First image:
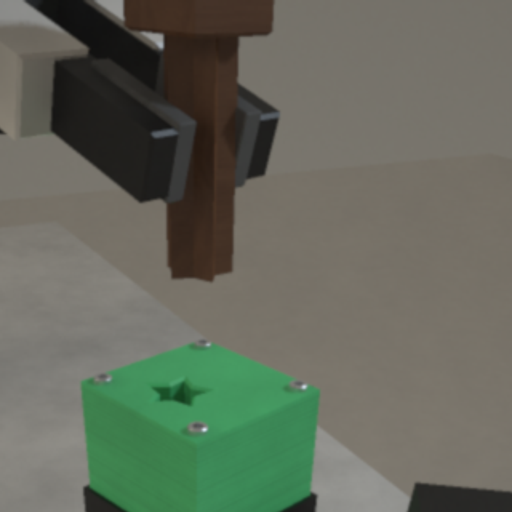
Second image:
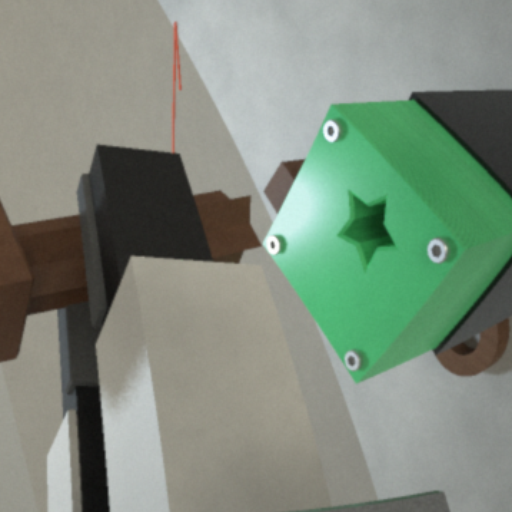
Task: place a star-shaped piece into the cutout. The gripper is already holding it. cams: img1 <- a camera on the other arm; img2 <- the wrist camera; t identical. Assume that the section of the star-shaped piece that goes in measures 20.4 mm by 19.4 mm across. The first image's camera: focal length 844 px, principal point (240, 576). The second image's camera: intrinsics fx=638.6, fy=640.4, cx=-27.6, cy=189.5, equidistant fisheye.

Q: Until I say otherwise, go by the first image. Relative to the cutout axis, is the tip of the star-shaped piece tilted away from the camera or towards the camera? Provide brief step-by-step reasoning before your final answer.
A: If it were straight, the star-shaped piece would be seen about 72° from end-on
It's seen about 74° from end-on
Its rear end leans 74 - 72 = 2° away from the camera, so its tip points towards the camera
=> Towards
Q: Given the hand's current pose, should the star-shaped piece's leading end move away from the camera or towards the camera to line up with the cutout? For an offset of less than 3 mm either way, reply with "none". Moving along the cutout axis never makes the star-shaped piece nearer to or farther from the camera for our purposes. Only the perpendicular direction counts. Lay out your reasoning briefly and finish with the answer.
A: The first image: tip at (197, 272), cutout at (177, 391)
The second image: tip at (236, 226), cutout at (366, 228)
Let g be the gap along the axis, d the offset away from the first image's camera, and s the offset to the right in the first image
s ≈ 6.8 mm
In the first image it looks 35.1 mm out along the axis: 0.9 g + 0.43 d - 0.01 s = 35.1
In the second image it looks -7.6 mm across the axis (down is positive): 1.0 d - 0.1 s = -7.6
Solving: g = 42.4 mm, d = -6.9 mm
=> Away
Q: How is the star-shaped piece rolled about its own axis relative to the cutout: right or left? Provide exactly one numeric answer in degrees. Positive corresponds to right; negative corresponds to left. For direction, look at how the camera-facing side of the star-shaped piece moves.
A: 0
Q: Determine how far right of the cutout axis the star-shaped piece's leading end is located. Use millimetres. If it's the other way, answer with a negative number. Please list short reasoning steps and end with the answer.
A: Tip at (197, 272), cutout at (177, 391)
Gap along the axis ≈ 42.2 mm
Pushed straight in, it lands at (197, 400)
Its miss has a component of 20.2 px right
Scale that way ≈ 2.98 px/mm
Offset = 20.2 / 2.98 = 6.8 mm
=> 6.8
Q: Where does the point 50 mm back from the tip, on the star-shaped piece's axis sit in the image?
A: (198, 82)
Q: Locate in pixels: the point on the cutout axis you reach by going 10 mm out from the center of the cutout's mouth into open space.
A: (176, 363)
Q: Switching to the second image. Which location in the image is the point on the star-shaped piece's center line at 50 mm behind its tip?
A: (55, 263)
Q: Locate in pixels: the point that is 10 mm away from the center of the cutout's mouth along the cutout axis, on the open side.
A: (343, 233)
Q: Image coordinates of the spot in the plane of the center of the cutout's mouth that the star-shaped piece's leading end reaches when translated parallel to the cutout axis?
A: (346, 205)
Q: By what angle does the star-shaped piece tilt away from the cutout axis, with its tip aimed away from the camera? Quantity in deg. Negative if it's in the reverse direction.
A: 0
